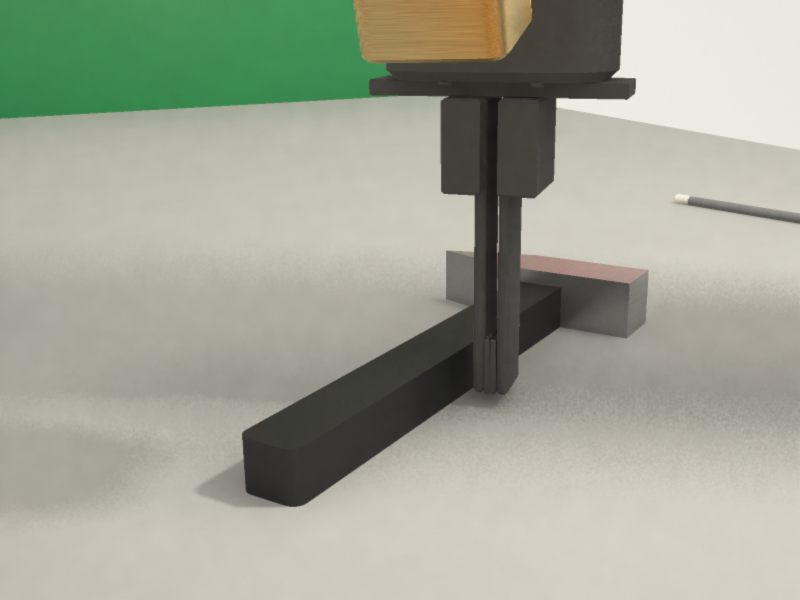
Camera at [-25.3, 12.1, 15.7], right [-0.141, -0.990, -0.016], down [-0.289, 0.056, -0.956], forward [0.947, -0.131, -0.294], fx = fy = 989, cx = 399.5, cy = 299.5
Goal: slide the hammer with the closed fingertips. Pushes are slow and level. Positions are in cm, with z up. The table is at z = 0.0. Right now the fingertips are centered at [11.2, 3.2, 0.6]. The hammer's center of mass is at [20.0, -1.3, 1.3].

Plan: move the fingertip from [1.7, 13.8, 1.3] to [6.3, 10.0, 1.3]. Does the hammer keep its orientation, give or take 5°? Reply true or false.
true
